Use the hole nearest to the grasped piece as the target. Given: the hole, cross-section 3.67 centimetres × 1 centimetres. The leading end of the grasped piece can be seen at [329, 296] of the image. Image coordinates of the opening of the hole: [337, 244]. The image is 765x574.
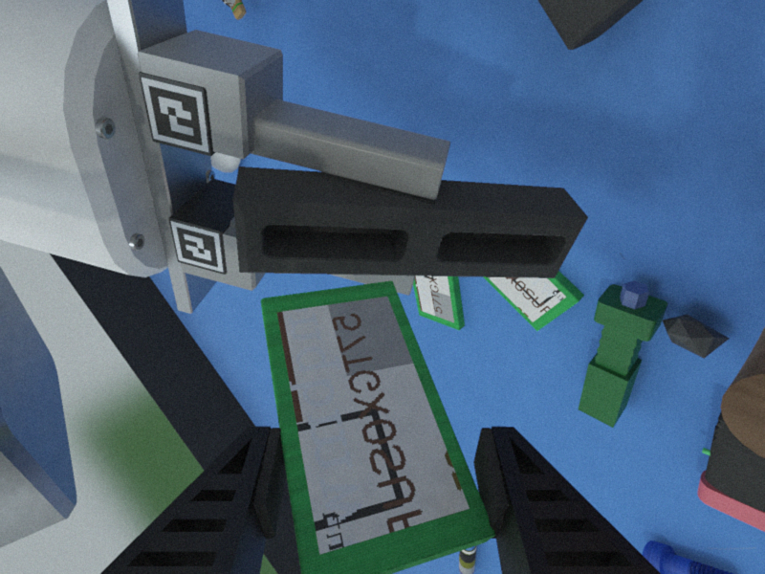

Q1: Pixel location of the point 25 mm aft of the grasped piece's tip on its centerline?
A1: [353, 384]

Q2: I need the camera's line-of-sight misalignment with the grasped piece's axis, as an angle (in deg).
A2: 51

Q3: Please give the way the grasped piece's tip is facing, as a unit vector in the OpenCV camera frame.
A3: [-0.28, -0.74, 0.61]

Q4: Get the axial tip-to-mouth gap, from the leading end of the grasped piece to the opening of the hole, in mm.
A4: 10.2

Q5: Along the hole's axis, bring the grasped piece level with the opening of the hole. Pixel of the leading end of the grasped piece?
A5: [326, 269]

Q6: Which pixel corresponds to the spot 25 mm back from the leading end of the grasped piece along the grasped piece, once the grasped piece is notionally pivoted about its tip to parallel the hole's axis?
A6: [336, 380]

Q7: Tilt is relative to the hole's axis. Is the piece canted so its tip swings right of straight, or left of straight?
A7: Left

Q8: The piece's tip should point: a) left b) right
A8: b

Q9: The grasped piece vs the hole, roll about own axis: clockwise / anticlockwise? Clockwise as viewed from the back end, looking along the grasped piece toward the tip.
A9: anticlockwise

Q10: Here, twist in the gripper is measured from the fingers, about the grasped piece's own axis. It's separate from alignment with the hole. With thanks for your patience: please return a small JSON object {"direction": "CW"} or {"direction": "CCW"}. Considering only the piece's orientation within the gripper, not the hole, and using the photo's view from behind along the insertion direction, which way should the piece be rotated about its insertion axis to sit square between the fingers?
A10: {"direction": "CCW"}

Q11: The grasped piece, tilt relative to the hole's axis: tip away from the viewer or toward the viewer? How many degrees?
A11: 6° toward

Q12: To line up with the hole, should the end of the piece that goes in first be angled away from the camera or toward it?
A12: away

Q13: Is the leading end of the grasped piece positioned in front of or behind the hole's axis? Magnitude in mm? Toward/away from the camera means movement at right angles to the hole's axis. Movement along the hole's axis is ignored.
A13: 8.2 mm behind

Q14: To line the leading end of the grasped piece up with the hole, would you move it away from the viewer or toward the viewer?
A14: toward

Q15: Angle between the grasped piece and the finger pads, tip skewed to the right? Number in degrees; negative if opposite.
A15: -17

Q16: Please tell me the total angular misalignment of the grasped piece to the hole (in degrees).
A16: 10
